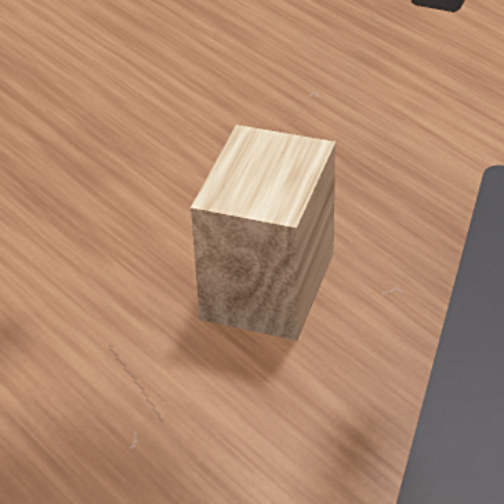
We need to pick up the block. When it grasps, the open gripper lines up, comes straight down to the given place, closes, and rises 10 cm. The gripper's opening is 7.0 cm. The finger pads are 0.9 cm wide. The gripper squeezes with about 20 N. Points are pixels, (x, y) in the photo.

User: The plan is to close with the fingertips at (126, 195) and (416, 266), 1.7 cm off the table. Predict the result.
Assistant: It's held firmly, and lifts cleanly.
